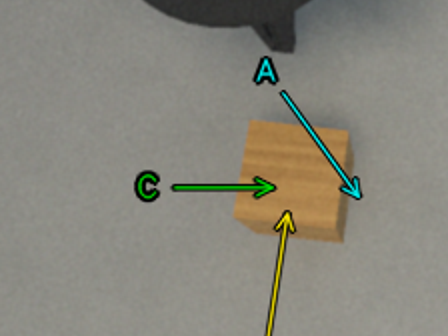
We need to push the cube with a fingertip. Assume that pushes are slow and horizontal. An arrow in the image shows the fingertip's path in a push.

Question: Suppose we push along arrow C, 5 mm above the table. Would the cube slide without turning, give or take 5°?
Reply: Yes
